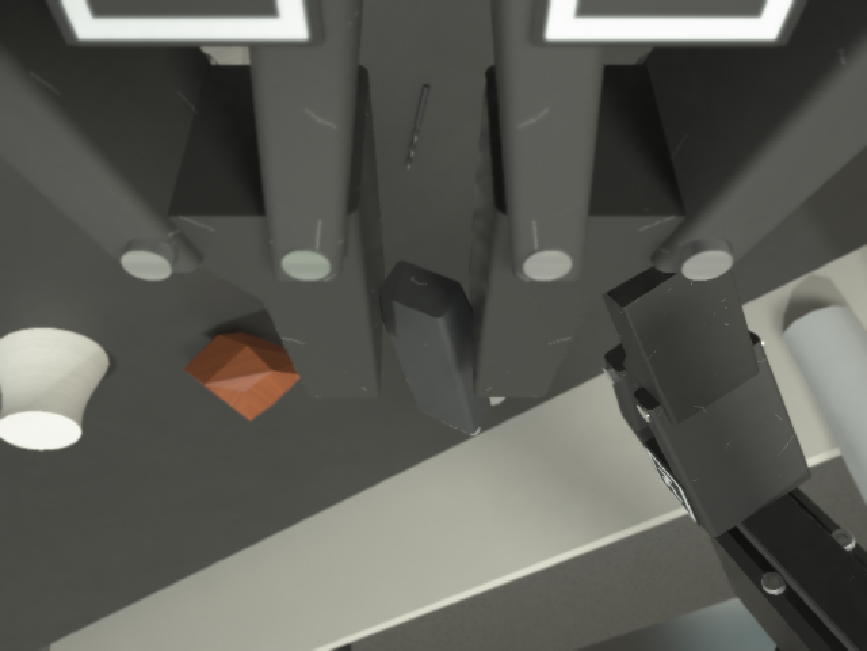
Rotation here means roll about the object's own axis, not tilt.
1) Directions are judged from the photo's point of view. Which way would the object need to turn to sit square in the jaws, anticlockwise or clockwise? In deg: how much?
29.9 degrees anticlockwise
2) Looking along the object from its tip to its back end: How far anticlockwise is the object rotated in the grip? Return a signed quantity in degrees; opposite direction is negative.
29.9
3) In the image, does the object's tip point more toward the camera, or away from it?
Away
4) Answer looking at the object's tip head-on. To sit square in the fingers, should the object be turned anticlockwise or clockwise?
Clockwise
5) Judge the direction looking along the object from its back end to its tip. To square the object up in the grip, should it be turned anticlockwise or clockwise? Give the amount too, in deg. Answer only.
29.9 degrees anticlockwise
